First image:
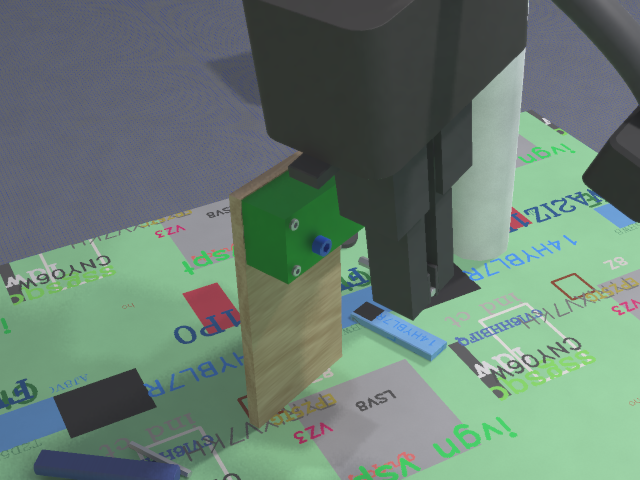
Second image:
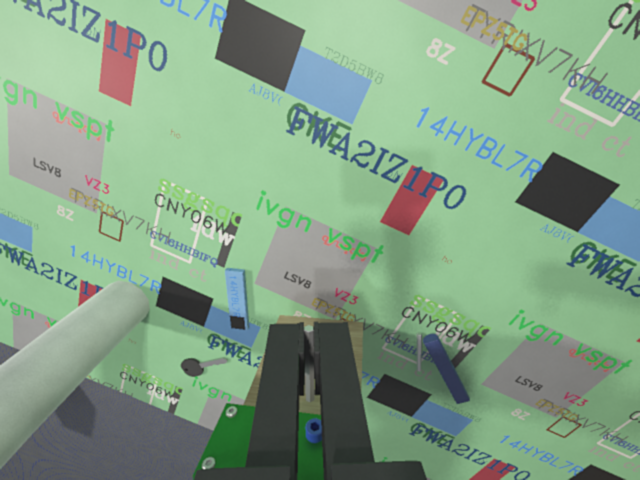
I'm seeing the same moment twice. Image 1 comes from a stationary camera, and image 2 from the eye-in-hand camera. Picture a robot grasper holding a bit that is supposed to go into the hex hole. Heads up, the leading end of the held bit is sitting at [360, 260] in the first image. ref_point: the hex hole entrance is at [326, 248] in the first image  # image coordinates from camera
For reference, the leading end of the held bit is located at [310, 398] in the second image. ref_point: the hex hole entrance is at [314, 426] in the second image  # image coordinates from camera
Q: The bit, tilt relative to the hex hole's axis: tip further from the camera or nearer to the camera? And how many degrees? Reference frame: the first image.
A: 0°
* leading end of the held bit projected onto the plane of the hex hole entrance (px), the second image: [310, 425]
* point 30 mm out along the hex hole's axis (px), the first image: [375, 270]

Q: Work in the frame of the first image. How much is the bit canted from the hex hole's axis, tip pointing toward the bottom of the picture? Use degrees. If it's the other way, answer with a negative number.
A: 0

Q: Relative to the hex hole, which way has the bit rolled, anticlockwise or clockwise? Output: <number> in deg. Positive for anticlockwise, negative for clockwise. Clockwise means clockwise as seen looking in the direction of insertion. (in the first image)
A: 10
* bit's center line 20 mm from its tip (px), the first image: [394, 275]
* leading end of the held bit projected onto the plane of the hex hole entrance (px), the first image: [329, 246]
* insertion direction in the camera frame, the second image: [0.00, 0.91, 0.41]
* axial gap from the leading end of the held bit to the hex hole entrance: 19.4 mm
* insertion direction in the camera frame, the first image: [-0.78, -0.34, 0.53]
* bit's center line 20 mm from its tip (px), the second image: [309, 367]
